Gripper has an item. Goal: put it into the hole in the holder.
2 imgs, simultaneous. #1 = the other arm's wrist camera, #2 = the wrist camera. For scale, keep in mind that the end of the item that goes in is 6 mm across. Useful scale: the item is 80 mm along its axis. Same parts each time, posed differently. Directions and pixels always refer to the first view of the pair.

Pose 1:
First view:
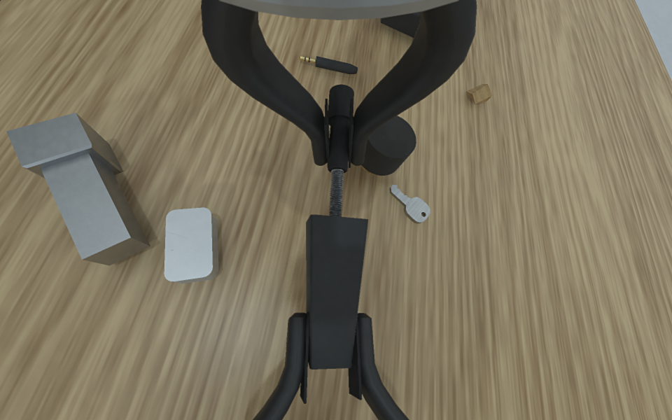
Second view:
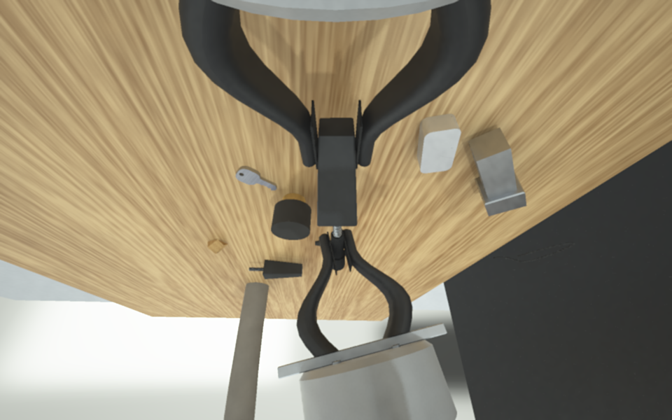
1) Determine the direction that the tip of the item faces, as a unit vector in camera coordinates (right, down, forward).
[0.05, -0.98, 0.19]

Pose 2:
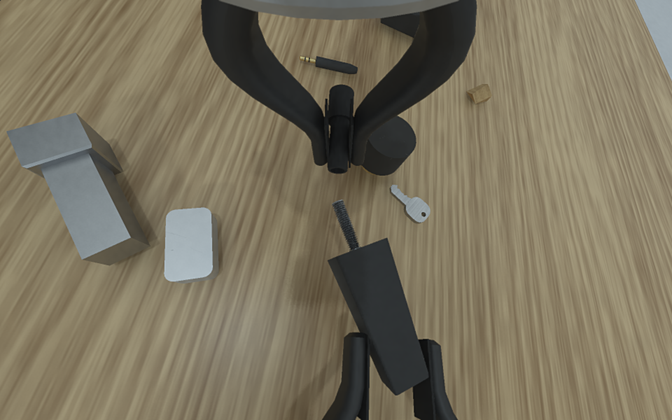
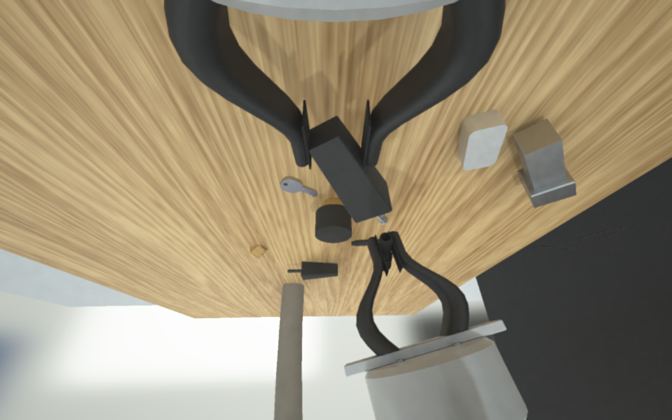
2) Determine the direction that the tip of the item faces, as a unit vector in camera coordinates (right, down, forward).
[-0.35, -0.92, 0.16]

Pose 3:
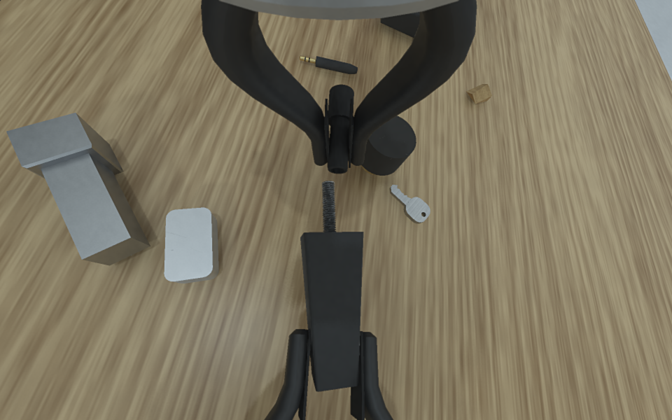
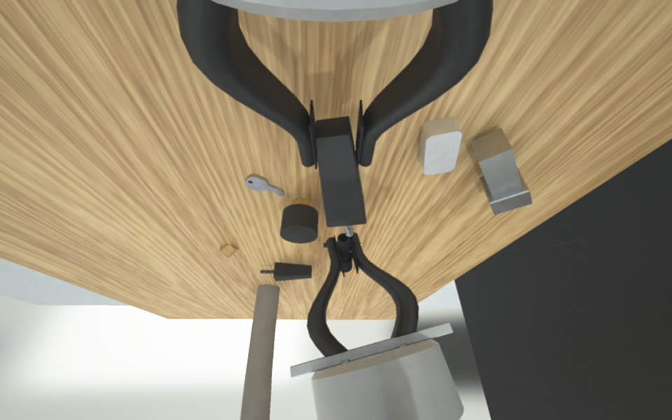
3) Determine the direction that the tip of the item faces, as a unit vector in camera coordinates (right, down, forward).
[-0.03, -0.98, 0.17]
